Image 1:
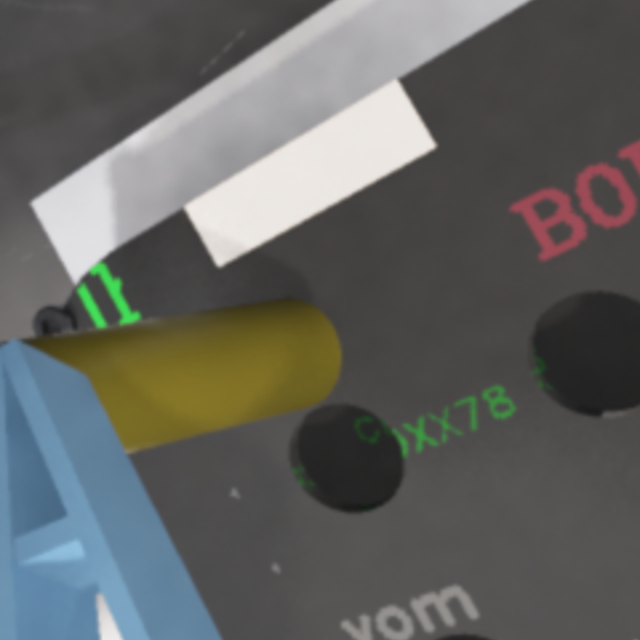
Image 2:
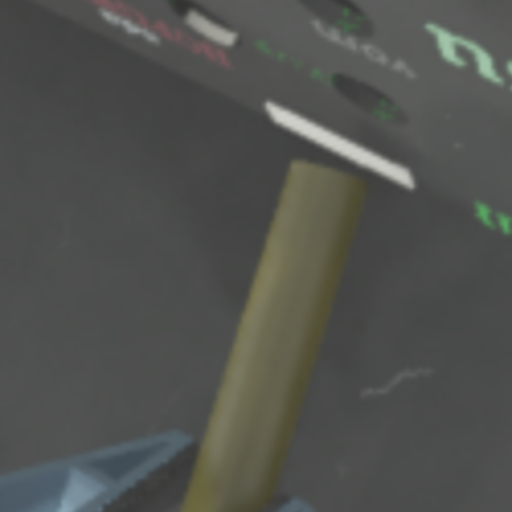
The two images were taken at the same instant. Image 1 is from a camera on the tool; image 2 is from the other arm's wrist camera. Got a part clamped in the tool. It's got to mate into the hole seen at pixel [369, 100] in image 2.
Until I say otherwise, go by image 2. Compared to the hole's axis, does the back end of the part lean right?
yes
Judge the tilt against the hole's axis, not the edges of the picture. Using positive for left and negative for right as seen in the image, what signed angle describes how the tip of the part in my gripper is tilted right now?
15°
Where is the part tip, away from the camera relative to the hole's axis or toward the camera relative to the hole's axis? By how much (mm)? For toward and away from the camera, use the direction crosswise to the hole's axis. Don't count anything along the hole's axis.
away, 16.9 mm
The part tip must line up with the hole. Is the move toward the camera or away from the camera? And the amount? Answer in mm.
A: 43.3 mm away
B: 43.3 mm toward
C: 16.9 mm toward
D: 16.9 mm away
C
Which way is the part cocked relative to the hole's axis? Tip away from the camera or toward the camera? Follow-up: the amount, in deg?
toward, 8°
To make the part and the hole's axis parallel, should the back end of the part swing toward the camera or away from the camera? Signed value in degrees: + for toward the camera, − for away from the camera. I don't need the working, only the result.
8
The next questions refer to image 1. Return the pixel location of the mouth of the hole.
(345, 458)
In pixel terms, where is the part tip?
(291, 353)
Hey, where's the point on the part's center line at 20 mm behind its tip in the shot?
(188, 374)
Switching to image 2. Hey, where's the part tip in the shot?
(331, 172)
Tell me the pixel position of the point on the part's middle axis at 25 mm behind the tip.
(287, 312)
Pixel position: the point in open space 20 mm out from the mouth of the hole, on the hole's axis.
(305, 201)
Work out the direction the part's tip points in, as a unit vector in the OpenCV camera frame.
[0.27, -0.94, 0.21]
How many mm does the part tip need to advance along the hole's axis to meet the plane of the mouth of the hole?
10.0 mm
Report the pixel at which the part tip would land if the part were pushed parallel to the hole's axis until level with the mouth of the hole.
(360, 125)
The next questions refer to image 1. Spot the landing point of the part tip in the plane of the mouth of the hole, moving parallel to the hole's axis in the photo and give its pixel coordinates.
(317, 335)
